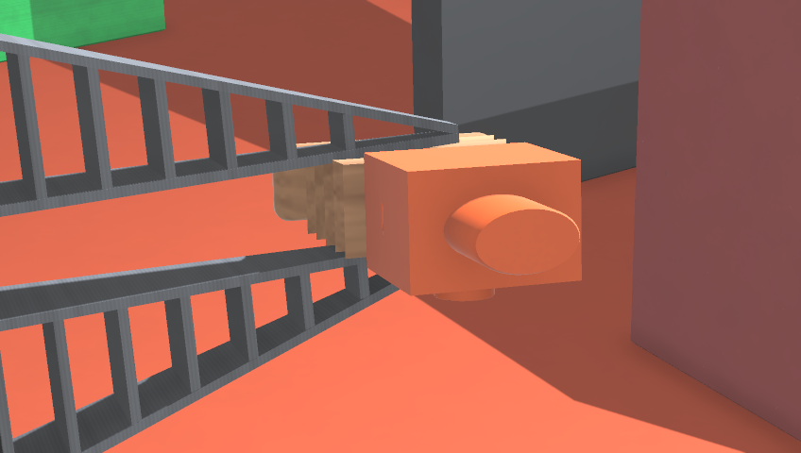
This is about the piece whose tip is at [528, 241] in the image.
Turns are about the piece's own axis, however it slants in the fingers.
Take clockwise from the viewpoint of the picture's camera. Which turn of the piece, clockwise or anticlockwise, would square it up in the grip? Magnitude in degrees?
4.0° anticlockwise

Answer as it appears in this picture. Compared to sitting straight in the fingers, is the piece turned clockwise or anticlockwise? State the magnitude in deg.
4.0° clockwise

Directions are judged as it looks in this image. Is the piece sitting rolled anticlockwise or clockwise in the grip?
clockwise

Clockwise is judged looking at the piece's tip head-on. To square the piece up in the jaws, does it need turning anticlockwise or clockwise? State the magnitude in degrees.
4.0° anticlockwise
